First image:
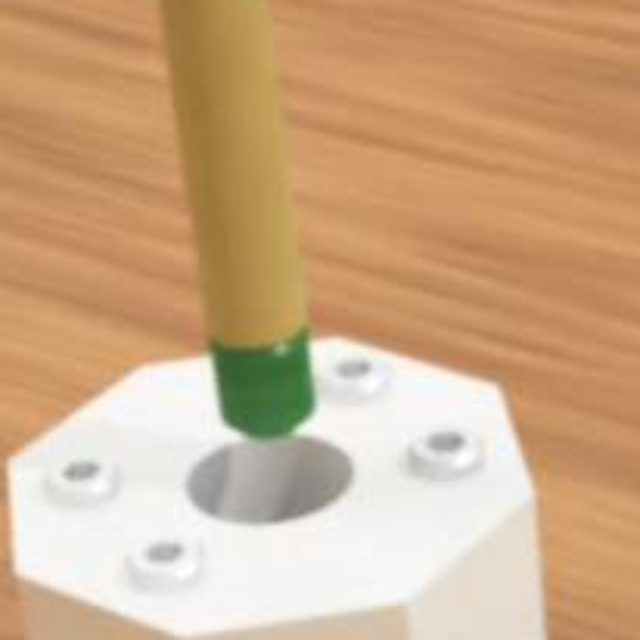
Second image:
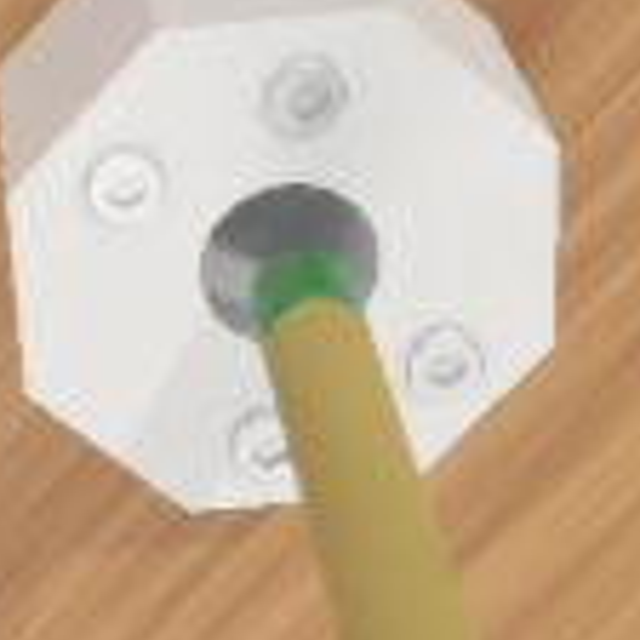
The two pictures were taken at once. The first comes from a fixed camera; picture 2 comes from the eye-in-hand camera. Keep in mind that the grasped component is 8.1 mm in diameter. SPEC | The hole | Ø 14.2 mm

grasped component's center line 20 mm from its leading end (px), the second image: (340, 421)
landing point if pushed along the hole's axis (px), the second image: (290, 259)
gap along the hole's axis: 5.7 mm
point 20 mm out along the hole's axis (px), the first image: (242, 264)
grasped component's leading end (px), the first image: (269, 419)
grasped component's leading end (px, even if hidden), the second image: (300, 291)
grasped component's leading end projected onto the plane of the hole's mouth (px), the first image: (277, 477)
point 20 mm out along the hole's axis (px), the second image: (327, 388)
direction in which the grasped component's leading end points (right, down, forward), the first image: [0.09, 0.84, 0.53]
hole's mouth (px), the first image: (270, 478)
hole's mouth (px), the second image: (290, 266)
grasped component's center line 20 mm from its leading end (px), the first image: (239, 200)

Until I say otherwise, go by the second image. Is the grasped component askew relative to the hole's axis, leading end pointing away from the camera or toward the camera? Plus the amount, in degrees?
0.4 deg toward
